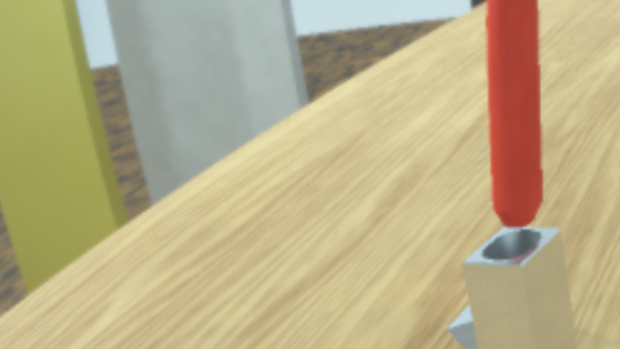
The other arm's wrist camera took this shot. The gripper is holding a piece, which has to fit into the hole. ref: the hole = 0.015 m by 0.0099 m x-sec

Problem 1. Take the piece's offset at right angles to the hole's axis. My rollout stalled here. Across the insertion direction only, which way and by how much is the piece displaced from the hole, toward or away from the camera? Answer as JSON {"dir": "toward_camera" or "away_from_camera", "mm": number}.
{"dir": "away_from_camera", "mm": 4}
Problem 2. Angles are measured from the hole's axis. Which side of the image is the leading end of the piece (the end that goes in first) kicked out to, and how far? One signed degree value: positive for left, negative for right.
6°
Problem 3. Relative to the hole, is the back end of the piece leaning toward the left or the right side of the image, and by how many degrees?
Toward the right side, 6 degrees
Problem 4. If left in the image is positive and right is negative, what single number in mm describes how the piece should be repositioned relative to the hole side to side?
+2 mm
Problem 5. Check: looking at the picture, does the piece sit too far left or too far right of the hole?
Too far right
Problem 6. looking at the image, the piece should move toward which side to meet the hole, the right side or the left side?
the left side
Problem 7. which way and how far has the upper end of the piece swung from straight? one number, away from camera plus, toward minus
+5°
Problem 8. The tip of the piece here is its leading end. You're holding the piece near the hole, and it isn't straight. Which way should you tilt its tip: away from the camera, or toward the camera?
away
